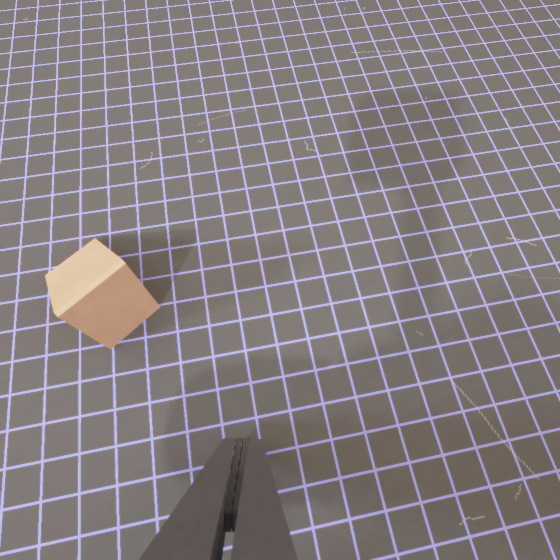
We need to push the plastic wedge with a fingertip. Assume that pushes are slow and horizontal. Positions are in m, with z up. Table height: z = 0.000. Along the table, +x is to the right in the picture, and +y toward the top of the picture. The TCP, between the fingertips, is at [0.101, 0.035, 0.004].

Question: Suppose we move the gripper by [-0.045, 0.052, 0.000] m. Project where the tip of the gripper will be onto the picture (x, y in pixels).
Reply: [132, 299]

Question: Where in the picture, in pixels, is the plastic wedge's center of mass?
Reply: [98, 289]

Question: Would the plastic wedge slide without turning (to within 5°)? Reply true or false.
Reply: false

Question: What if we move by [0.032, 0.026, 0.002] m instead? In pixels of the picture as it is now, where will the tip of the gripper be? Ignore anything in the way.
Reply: [334, 366]

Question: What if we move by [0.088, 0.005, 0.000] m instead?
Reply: [500, 431]

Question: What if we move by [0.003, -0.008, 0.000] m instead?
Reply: [251, 471]

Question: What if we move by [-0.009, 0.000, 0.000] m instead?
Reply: [215, 445]
